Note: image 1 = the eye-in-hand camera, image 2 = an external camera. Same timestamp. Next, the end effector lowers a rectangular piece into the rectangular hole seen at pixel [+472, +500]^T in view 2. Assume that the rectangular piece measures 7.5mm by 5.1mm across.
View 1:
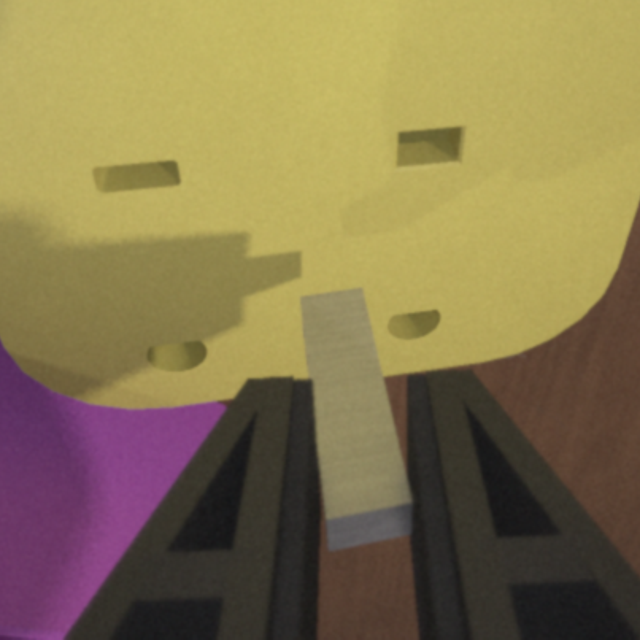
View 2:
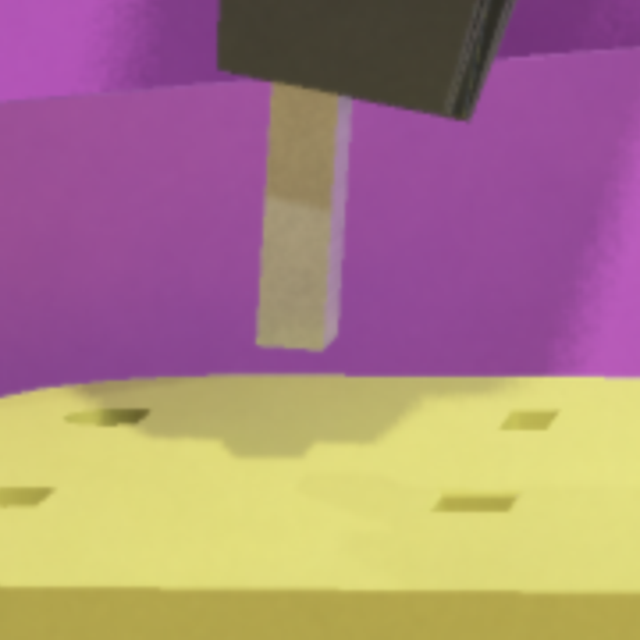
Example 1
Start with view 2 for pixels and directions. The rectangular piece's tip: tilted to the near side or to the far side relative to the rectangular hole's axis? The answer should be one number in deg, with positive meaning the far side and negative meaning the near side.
+1
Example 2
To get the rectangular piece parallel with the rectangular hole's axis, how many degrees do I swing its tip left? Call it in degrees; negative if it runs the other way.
-4
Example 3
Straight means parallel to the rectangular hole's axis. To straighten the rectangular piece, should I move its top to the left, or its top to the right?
Top to the left
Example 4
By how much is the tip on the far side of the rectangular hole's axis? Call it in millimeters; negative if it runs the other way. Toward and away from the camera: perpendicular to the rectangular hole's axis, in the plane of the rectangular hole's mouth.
+16
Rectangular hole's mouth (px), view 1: (429, 149)
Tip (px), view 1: (332, 306)
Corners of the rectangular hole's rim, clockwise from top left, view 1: (398, 134), (462, 128), (458, 163), (396, 169)
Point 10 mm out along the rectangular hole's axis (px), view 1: (451, 205)
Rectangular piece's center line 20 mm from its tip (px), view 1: (360, 472)
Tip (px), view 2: (297, 339)
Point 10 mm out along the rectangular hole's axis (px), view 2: (471, 365)
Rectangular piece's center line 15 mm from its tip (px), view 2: (309, 143)
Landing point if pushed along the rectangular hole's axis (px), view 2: (299, 466)
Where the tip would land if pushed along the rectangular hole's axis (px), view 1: (323, 246)
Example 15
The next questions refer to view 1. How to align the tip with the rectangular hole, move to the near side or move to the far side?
Near side
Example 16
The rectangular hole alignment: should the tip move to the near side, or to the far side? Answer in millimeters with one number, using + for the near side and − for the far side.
+12
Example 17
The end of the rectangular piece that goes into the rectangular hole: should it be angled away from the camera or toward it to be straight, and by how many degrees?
Toward the camera, 4°
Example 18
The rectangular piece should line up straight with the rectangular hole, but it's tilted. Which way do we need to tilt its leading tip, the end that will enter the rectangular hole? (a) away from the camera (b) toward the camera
b
